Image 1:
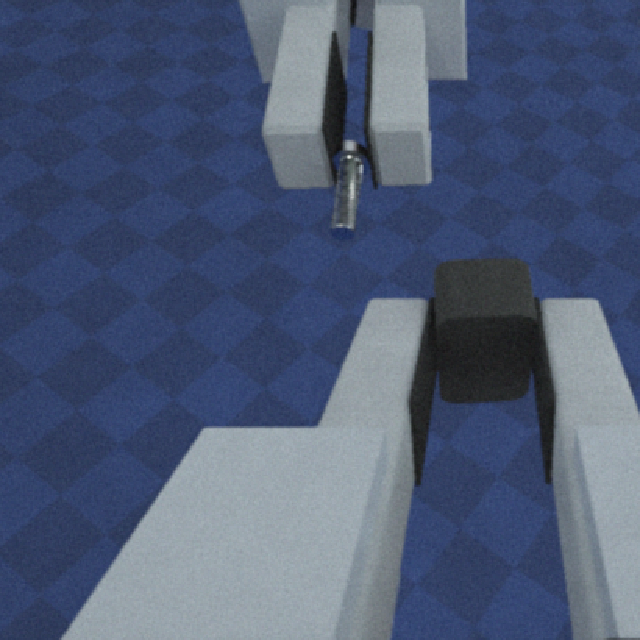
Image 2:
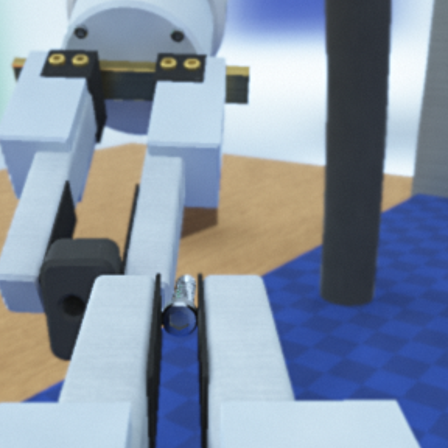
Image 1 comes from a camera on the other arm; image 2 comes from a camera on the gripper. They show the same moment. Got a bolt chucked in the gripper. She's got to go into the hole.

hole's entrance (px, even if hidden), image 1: [489, 297]
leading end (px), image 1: [342, 233]
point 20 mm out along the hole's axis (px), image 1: [482, 231]
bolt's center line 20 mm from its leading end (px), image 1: [351, 163]
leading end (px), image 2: [186, 284]
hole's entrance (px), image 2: [72, 307]
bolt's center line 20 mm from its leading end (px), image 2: [180, 315]
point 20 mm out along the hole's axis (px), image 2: [59, 346]
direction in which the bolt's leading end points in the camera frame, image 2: [0.03, -0.38, 0.92]
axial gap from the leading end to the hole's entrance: 9.5 mm
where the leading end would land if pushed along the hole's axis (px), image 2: [185, 268]
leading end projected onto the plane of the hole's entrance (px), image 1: [340, 267]
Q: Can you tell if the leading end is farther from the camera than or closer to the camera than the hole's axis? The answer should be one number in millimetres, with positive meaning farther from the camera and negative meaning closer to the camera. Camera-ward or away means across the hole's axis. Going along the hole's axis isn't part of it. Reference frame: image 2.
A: -16.9
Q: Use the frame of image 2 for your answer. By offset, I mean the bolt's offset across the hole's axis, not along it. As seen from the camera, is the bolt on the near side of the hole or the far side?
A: near
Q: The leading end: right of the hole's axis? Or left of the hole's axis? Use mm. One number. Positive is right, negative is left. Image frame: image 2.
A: +26.4
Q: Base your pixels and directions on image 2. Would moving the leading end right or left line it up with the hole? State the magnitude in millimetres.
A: left, 26.4 mm
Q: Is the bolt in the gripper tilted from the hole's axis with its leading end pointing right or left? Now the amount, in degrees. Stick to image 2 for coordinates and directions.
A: right, 5°
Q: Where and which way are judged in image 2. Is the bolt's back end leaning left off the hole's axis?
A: yes
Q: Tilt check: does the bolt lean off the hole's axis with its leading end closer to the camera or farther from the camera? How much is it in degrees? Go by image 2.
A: farther, 5°
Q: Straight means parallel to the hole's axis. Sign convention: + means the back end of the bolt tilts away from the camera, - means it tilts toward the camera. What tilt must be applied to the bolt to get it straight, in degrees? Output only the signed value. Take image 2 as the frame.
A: +5
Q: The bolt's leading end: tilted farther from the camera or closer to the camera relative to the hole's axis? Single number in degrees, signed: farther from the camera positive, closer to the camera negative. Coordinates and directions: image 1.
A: +6
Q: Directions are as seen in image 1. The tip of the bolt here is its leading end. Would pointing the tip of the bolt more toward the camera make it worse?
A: No
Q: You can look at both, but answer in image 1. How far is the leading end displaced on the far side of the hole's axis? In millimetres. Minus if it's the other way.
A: -9.2
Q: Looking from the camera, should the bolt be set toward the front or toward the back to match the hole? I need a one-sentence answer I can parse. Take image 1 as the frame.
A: It should be set toward the back.
